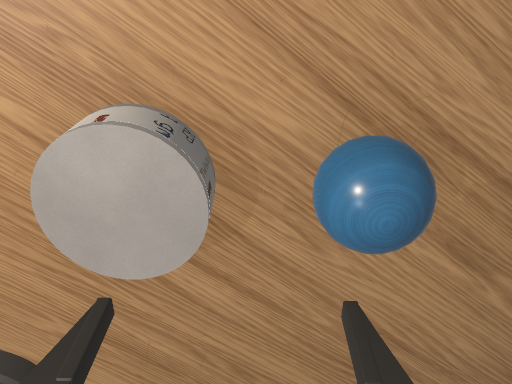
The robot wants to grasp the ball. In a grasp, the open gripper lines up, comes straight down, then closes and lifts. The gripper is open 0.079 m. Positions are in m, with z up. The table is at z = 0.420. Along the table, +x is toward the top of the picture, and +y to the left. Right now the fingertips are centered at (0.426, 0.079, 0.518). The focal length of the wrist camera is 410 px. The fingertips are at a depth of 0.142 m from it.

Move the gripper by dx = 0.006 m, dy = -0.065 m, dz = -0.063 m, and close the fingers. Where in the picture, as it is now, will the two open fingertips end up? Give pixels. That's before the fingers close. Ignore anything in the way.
(290, 202) and (456, 205)

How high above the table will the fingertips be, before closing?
0.035 m

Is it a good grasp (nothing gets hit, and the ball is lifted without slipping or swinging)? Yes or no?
Yes
